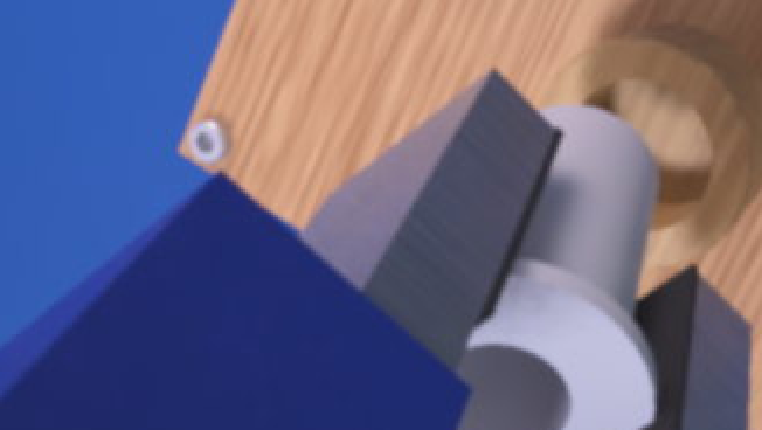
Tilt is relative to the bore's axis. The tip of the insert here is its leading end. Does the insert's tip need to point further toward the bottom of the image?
Yes
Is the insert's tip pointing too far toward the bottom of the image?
No
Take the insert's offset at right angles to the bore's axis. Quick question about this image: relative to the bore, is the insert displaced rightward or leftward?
It's displaced leftward.
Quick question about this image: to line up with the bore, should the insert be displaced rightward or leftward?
It should be displaced rightward.
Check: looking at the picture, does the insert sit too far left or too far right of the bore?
Too far left
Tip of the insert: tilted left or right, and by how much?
Left by 13°
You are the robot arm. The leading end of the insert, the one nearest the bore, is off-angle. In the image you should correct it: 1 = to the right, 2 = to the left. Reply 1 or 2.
1
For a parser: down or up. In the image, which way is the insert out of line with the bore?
up
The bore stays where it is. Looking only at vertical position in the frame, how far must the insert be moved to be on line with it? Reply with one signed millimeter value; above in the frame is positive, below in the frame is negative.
-1.2 mm
